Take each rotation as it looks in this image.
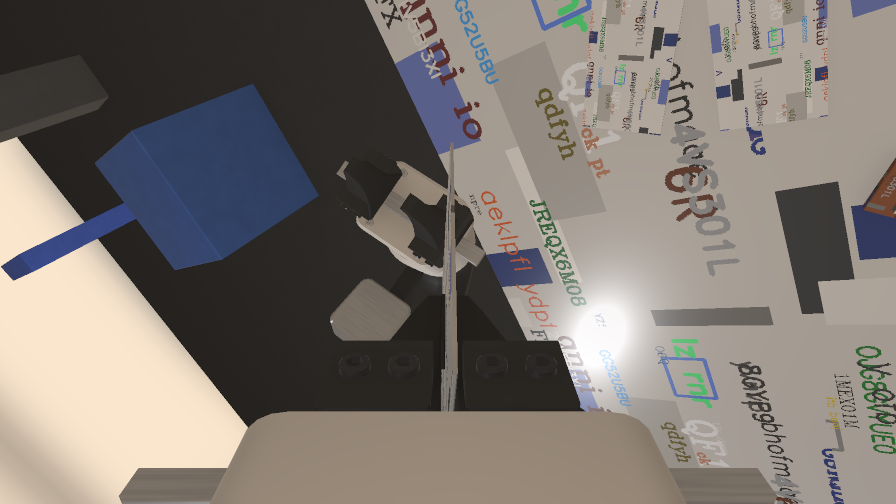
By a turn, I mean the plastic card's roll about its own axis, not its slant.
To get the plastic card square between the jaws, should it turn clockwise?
no
